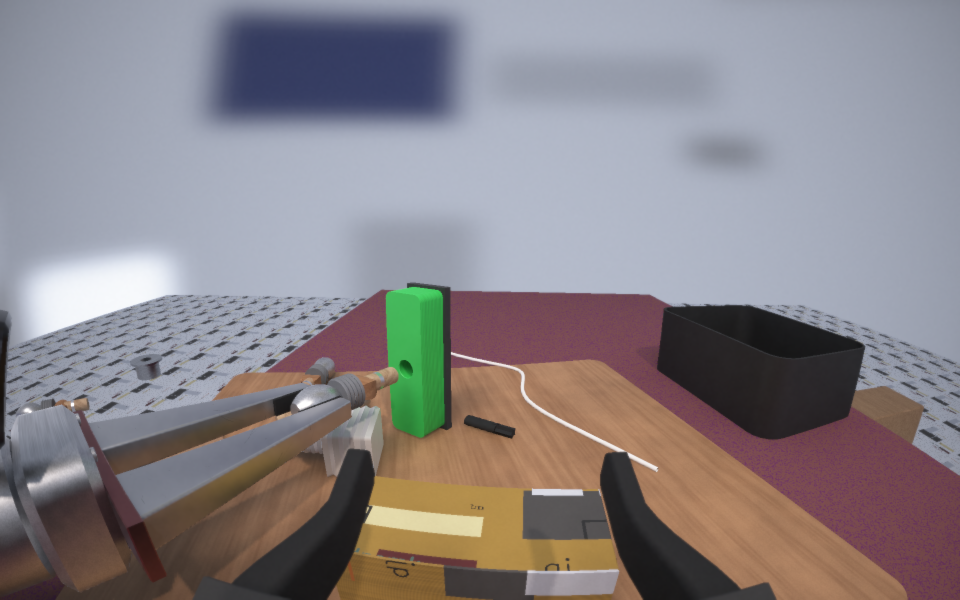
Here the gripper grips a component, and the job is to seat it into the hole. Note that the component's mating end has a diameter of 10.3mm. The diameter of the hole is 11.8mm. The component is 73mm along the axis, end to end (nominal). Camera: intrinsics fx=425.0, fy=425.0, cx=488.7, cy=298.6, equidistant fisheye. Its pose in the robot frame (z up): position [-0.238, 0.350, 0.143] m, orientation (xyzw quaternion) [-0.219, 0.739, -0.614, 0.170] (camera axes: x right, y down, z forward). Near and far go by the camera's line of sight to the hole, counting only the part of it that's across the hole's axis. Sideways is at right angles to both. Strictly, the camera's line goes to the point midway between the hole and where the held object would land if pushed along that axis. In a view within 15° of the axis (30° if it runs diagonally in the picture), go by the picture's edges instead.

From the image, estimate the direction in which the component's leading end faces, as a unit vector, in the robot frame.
[0.07, -1.00, -0.04]
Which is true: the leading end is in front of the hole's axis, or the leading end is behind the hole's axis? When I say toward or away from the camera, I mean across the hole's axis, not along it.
in front
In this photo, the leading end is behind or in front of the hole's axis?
in front
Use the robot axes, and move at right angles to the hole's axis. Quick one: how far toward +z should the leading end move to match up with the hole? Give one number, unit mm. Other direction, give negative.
-2
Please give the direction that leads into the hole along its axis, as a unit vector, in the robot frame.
[0.00, -1.00, 0.00]
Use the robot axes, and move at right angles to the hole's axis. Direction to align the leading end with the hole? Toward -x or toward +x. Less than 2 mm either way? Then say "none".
+x
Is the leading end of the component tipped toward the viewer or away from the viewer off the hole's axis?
away
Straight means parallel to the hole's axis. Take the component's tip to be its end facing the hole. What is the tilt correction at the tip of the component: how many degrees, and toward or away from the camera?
4° toward the camera
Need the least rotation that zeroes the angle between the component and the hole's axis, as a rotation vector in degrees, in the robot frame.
[-2, 0, -4]
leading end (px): (392, 374)
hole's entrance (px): (405, 369)
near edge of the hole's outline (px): (411, 366)
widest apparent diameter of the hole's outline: 18 px
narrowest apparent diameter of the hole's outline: 12 px
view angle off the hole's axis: 47°
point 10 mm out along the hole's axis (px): (394, 373)
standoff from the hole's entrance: 16 mm
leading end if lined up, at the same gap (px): (387, 376)
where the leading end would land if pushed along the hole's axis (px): (410, 367)
